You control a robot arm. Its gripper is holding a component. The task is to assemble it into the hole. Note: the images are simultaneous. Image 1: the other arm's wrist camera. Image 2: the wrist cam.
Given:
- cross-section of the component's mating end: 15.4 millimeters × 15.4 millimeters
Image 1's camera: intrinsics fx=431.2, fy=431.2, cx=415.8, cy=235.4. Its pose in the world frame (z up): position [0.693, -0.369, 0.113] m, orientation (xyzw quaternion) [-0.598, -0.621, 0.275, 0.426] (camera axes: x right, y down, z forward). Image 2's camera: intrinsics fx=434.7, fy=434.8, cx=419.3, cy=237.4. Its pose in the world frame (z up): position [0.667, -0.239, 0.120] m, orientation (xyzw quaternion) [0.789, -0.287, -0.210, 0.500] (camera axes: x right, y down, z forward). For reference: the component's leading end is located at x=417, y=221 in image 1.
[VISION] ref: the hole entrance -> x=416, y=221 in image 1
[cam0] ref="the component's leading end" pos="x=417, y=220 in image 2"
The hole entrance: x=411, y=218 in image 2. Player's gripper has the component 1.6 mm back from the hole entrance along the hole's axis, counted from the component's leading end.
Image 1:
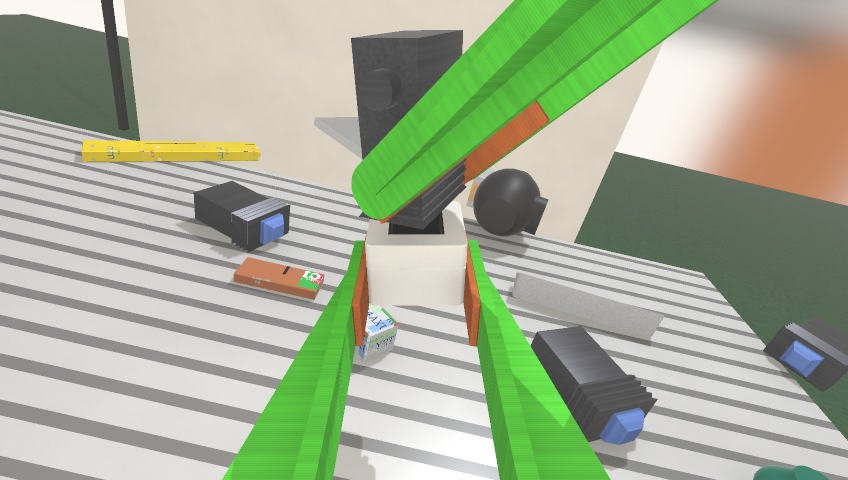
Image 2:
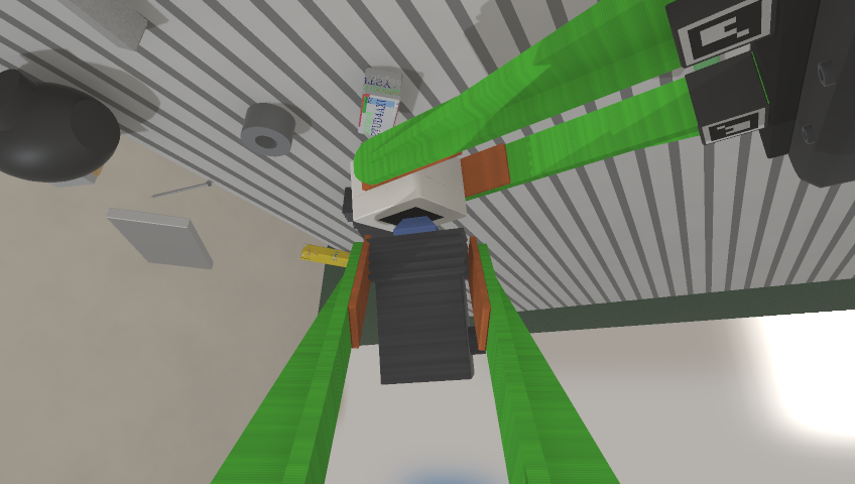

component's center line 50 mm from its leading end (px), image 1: x=411, y=60
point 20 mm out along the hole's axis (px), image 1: x=416, y=165
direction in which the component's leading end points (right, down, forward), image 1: [0.03, 0.88, 0.47]
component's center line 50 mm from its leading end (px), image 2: x=428, y=358
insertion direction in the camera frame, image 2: [-0.09, -0.96, 0.27]
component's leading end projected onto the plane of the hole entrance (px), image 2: x=416, y=216
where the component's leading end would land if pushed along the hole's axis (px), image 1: x=417, y=225

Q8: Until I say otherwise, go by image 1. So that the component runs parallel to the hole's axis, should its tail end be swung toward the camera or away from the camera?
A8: toward

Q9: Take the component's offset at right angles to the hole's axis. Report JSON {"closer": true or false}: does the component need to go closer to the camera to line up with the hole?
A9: {"closer": false}

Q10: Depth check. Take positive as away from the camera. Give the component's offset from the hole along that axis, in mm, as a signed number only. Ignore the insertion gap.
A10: -2.8

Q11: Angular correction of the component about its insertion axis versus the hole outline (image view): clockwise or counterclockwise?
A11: counterclockwise

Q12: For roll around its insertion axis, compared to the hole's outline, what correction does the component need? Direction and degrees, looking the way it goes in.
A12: Counterclockwise 26.5°

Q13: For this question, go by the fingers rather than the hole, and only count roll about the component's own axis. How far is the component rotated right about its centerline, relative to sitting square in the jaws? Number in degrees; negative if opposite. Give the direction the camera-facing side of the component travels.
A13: 10.4

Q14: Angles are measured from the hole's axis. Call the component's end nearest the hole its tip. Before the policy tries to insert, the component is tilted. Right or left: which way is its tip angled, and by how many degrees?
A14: Right, 1.9 degrees

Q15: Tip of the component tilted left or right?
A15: Right

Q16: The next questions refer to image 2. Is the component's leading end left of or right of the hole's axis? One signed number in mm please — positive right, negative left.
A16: 2.1
